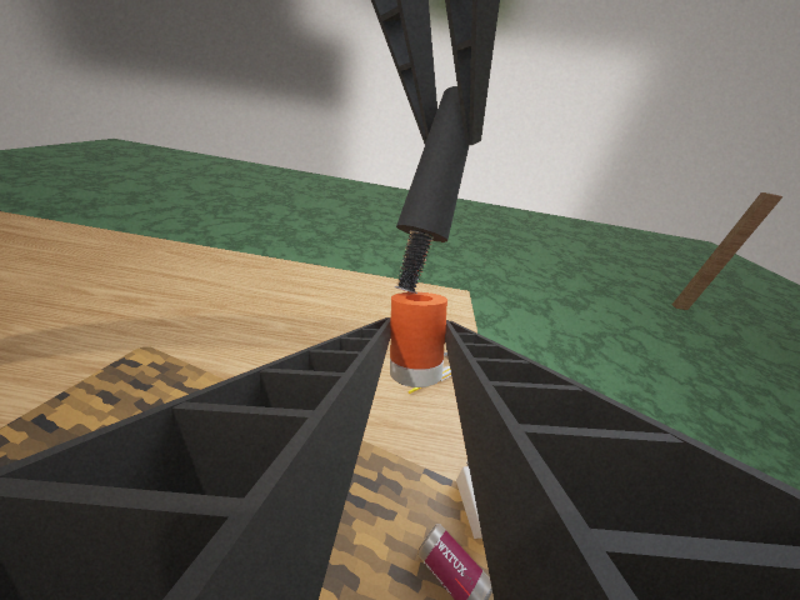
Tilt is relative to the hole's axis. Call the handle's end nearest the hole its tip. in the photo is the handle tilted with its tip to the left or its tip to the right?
left
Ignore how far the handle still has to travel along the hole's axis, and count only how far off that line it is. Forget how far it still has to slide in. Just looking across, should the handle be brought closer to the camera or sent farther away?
closer
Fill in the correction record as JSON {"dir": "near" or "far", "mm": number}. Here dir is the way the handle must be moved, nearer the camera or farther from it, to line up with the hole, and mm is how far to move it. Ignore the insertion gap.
{"dir": "near", "mm": 5.1}
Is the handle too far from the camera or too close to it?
Too far from the camera, by 5.1 mm.
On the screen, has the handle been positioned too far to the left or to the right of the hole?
It has been positioned too far to the left.
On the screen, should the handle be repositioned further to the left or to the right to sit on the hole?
It should be repositioned further to the right.
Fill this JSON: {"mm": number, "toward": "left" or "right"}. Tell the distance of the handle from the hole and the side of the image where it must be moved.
{"mm": 5.5, "toward": "right"}
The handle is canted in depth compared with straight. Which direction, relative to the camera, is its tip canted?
Toward the camera
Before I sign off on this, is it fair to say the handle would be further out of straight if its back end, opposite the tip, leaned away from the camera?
Yes
